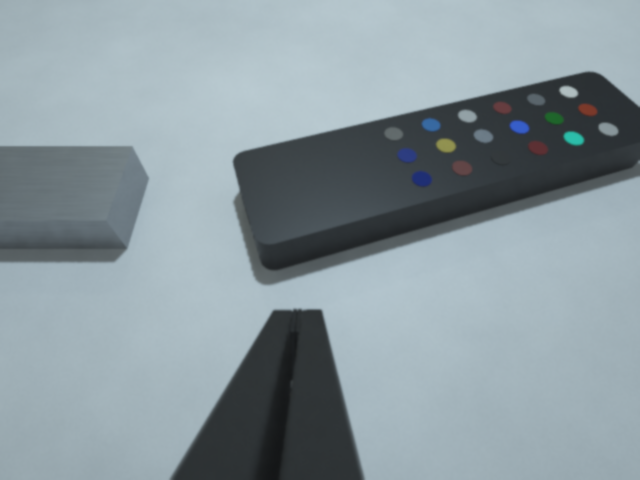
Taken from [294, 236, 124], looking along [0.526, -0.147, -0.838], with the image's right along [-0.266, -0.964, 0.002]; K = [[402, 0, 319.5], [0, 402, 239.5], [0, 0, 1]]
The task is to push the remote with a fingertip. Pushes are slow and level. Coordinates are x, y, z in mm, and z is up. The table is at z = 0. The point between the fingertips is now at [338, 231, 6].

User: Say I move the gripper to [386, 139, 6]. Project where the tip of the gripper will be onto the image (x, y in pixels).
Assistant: [490, 161]

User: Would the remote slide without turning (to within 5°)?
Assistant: Yes

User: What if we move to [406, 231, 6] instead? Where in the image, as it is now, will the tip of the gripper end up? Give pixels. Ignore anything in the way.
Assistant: [257, 171]

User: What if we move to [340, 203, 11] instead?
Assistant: [383, 295]

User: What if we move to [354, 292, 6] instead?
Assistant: [92, 333]
